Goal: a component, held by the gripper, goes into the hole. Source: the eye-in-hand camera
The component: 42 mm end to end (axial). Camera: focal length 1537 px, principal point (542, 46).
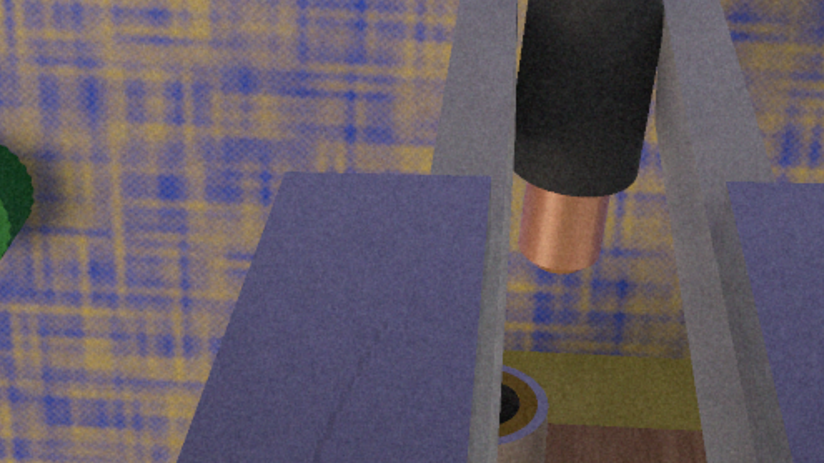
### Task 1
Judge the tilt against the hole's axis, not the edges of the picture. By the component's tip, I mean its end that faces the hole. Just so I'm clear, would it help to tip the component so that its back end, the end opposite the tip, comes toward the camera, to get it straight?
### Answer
No
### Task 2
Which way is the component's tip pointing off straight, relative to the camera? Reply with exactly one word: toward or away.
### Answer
away
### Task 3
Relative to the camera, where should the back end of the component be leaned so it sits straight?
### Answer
Away from the camera
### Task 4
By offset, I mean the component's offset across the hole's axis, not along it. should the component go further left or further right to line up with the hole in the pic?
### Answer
further left
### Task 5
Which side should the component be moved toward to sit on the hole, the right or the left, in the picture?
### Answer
left
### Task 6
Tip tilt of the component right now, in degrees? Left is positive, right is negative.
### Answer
+4°
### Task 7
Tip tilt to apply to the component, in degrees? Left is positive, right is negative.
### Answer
-4°
